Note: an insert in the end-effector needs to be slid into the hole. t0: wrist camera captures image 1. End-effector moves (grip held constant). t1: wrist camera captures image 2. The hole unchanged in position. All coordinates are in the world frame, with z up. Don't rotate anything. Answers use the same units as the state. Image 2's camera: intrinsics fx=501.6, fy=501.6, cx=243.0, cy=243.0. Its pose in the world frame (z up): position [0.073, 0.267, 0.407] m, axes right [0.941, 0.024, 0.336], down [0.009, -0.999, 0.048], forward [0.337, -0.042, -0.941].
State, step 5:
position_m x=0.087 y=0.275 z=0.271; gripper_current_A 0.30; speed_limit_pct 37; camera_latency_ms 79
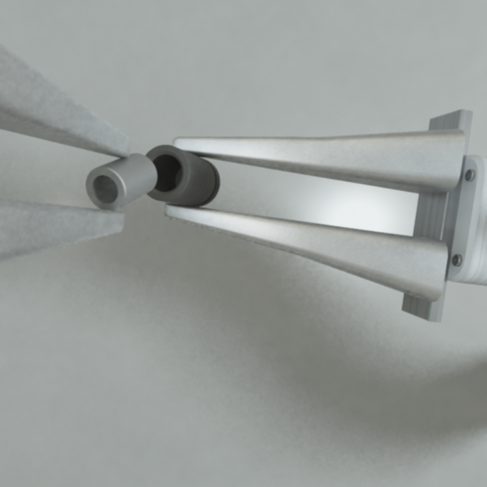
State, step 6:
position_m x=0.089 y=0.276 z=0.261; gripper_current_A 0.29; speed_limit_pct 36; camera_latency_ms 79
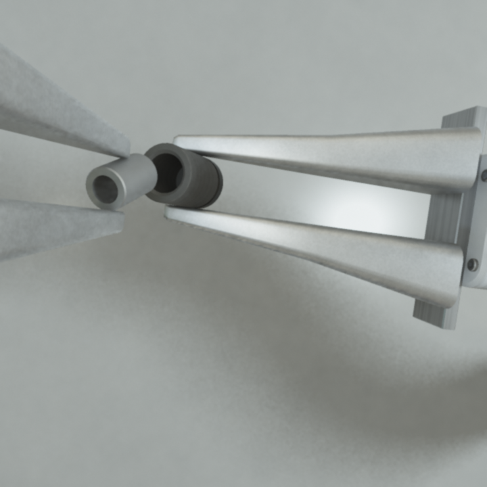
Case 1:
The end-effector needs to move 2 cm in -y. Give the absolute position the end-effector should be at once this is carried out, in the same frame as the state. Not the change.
x=0.089 y=0.256 z=0.261
